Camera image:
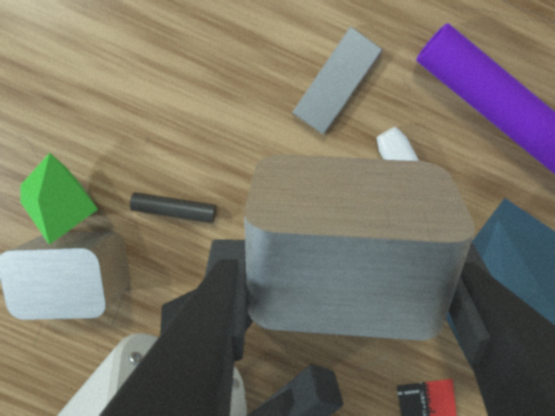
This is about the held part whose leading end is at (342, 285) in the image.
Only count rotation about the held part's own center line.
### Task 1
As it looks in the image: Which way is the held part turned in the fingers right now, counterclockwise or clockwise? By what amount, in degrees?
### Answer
4.3 degrees clockwise

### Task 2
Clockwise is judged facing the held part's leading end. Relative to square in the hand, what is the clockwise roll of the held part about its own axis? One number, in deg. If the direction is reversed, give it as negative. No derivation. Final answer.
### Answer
-4.3
